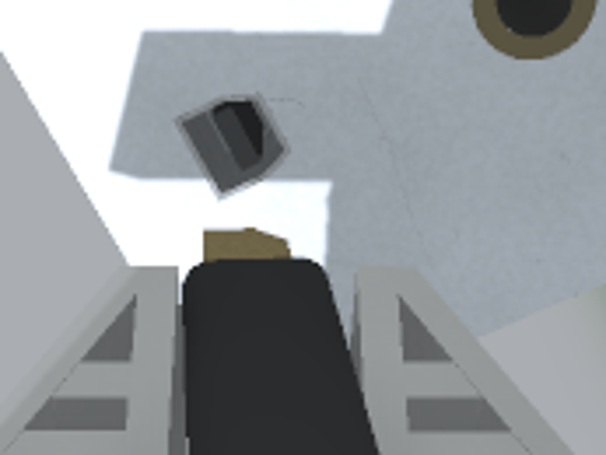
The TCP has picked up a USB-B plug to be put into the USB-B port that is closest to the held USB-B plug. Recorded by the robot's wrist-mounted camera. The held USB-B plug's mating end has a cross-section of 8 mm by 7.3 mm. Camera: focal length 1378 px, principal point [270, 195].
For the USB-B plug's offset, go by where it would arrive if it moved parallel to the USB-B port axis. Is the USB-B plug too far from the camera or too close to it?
Too far from the camera, by 5.3 mm.
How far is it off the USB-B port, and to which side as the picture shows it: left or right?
2.1 mm to the right
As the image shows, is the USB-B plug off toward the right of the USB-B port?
Yes
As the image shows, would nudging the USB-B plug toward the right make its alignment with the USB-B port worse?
Yes
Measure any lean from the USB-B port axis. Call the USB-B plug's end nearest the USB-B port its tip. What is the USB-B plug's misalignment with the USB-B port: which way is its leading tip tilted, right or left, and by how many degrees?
Left, 6 degrees
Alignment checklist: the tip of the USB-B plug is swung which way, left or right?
left
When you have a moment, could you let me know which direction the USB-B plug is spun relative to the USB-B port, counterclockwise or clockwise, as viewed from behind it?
Clockwise
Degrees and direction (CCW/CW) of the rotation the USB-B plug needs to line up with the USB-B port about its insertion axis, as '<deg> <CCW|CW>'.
27 CCW
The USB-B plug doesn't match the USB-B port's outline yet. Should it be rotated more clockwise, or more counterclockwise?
It should be rotated more counterclockwise.
